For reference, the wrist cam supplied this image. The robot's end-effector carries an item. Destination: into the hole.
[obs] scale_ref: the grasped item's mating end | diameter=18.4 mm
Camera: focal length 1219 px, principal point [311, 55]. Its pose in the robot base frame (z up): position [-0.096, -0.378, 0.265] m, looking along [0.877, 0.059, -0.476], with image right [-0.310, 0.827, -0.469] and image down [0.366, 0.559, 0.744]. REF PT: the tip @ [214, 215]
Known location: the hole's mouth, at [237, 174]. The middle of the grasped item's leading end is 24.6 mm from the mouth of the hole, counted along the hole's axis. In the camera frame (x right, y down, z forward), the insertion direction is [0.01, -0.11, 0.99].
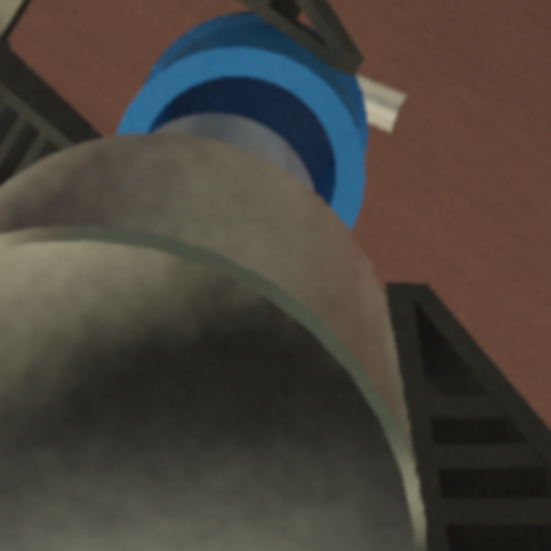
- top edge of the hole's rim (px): [236, 75]
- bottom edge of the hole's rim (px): [237, 270]
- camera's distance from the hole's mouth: 13.4 cm
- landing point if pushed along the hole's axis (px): [233, 160]
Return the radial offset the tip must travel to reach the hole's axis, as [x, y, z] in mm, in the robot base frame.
[0.6, 1.2, 0.9]
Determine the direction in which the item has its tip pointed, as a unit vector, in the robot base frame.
[0.83, 0.01, -0.56]
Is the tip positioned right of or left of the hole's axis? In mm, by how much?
left, 0.4 mm
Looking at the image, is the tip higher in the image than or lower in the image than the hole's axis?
higher
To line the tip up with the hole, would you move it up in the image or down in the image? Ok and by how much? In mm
down, 1.5 mm
